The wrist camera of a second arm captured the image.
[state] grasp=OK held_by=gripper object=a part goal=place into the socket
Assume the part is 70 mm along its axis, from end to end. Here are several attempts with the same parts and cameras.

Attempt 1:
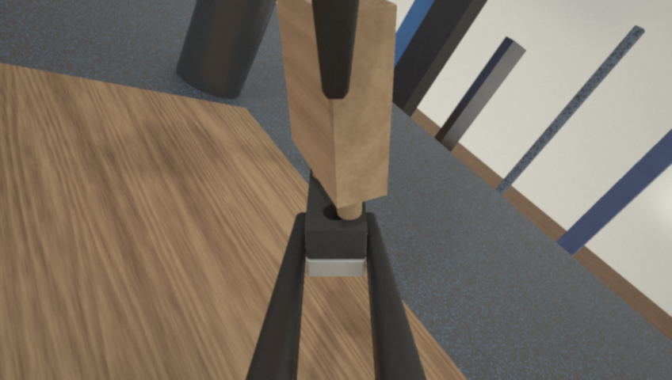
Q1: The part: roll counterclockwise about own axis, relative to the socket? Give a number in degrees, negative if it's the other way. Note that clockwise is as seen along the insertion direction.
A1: +22
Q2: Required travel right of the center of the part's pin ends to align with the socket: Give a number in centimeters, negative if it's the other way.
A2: +0.02
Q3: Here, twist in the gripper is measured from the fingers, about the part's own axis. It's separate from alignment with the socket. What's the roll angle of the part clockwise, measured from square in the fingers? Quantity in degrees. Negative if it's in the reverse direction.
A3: -22
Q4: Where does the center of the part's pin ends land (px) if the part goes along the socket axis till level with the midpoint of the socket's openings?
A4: (335, 193)
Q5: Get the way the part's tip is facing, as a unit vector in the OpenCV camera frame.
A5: [0.03, 0.81, 0.59]
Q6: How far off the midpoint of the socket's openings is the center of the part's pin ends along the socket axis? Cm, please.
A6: 0.03 cm

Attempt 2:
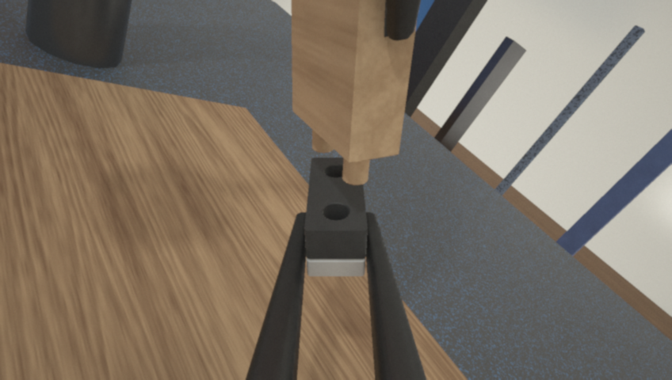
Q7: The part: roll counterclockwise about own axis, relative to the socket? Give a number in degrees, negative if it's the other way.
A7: +25
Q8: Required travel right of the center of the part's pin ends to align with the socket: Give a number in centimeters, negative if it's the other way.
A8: -0.07
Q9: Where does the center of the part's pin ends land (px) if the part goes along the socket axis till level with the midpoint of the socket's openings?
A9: (337, 192)
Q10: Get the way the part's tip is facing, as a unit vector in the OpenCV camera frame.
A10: [-0.04, 0.87, 0.50]
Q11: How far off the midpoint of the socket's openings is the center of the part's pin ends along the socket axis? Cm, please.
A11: 1.32 cm

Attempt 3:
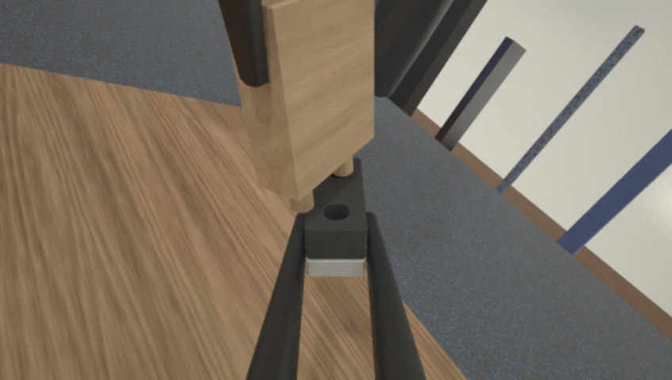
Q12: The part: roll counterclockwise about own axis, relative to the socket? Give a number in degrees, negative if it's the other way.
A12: -34
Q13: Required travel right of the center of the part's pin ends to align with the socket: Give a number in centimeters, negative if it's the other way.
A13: +0.48
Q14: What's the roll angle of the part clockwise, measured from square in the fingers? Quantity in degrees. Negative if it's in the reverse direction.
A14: 0
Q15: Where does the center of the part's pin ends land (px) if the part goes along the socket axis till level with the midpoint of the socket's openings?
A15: (323, 189)
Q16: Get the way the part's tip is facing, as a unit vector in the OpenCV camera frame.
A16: [0.05, 0.81, 0.58]
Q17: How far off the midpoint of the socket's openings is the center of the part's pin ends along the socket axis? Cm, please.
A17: 0.08 cm

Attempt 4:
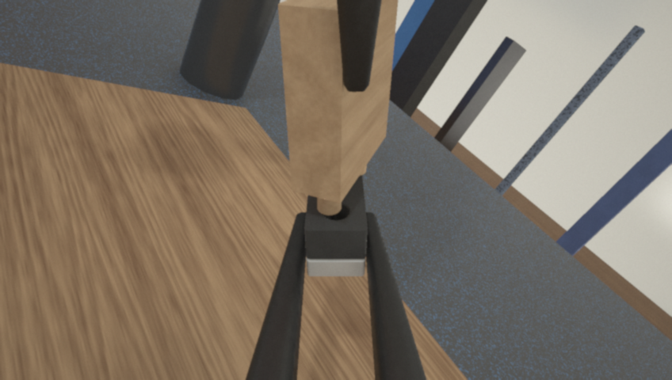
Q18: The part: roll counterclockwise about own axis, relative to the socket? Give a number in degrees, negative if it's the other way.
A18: -23
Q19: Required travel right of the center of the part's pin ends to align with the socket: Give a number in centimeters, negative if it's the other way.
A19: -0.29
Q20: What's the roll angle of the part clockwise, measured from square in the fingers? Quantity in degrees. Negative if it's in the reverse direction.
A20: +23
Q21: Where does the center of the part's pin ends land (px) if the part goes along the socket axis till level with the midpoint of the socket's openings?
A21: (343, 189)
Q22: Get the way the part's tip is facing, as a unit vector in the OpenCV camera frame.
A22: [-0.01, 0.81, 0.59]
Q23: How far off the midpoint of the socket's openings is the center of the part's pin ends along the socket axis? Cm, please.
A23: 0.03 cm

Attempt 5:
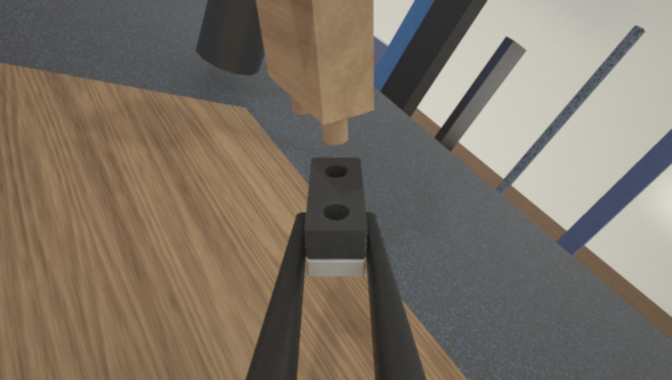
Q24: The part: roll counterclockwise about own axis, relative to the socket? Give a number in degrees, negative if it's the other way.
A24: +27
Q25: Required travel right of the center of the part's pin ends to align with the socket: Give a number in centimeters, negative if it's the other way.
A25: +0.62
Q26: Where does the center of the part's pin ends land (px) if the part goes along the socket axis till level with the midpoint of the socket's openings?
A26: (320, 180)
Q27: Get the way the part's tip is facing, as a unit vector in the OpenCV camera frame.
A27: [0.06, 0.80, 0.60]
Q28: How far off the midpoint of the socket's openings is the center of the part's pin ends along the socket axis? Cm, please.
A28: 2.48 cm

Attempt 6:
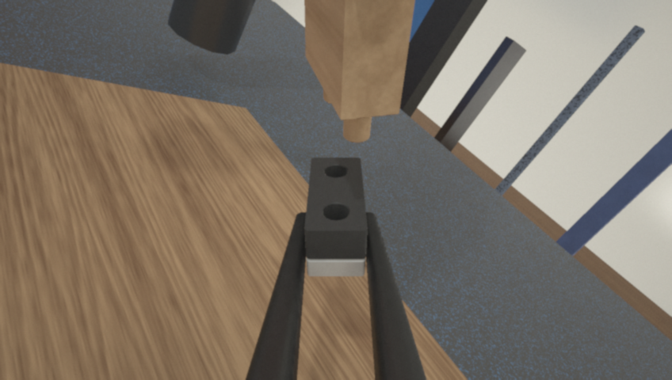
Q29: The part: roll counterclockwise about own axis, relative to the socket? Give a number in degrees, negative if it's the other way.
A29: +15
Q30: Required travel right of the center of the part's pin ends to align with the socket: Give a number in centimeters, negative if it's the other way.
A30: -0.31
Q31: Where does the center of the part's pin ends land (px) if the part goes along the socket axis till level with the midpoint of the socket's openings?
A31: (343, 187)
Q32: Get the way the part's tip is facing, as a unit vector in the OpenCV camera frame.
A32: [-0.03, 0.78, 0.63]
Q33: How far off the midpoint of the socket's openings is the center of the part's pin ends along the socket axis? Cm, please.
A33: 3.01 cm

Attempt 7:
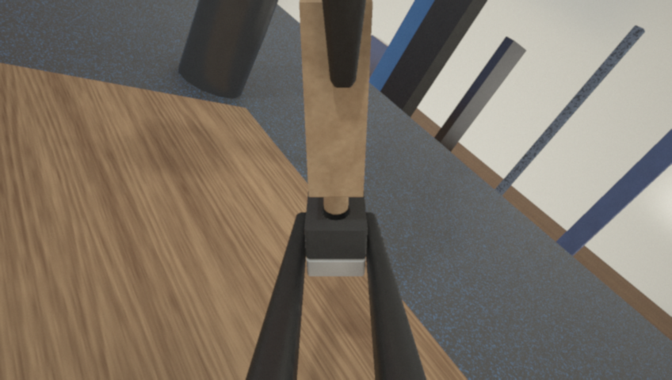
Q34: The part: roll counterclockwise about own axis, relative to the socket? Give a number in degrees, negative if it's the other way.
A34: 0
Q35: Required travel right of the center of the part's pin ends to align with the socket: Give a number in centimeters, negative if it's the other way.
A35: 0.00
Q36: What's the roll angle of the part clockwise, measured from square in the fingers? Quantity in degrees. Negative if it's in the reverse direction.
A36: 0
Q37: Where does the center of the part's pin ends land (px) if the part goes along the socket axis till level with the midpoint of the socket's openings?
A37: (335, 189)
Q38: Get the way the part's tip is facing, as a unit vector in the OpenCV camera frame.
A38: [0.00, 0.82, 0.58]
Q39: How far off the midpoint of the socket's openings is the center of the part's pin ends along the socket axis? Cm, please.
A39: 0.15 cm

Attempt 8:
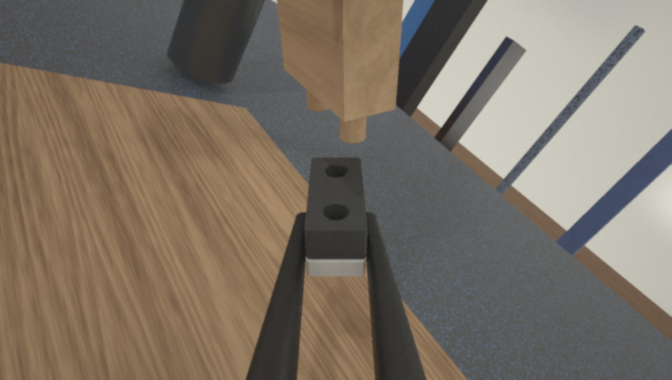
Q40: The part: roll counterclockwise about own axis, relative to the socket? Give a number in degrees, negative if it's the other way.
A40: +27
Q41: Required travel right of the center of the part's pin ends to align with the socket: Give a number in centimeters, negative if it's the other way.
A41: +0.05
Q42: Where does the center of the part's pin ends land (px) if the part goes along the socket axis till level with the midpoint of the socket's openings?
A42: (334, 184)
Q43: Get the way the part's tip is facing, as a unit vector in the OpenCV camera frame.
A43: [0.02, 0.80, 0.60]
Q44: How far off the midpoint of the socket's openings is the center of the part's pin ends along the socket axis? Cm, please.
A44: 2.71 cm
